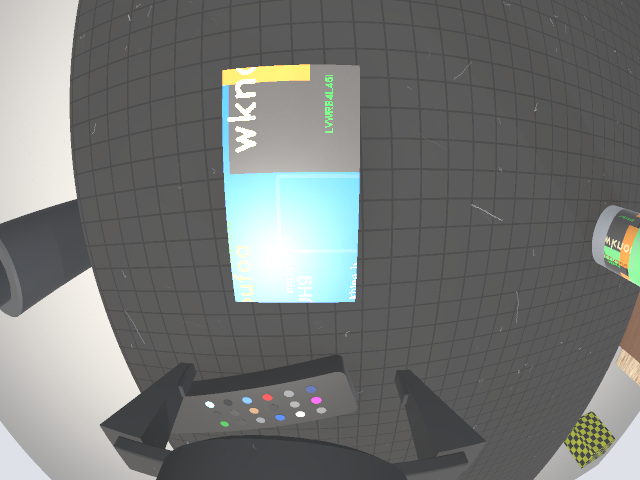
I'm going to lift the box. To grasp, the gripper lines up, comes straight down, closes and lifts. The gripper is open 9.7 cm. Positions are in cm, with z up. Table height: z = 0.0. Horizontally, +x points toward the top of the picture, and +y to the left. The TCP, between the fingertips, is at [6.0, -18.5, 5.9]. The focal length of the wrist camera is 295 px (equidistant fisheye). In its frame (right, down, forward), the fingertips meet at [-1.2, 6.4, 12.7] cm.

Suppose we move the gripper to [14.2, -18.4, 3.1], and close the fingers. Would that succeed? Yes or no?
Yes
